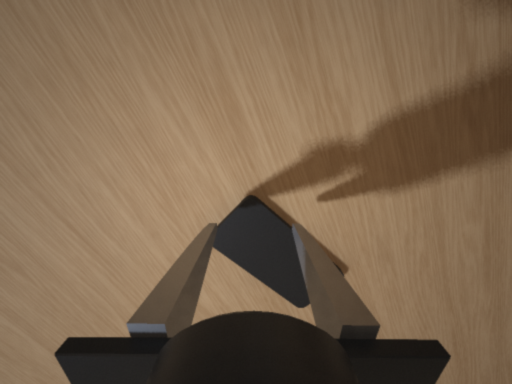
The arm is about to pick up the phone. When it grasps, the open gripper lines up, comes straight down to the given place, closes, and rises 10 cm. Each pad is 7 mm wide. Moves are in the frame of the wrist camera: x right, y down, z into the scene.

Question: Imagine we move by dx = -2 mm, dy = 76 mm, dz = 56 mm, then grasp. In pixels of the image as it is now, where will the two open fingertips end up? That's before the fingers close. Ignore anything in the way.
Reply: (225, 284) and (281, 285)

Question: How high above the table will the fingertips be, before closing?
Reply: 5 mm

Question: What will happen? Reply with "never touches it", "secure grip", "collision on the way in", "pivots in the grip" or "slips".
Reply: collision on the way in

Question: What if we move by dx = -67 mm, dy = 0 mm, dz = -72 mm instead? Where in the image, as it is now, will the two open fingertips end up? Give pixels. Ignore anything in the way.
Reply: (36, 253) and (174, 255)
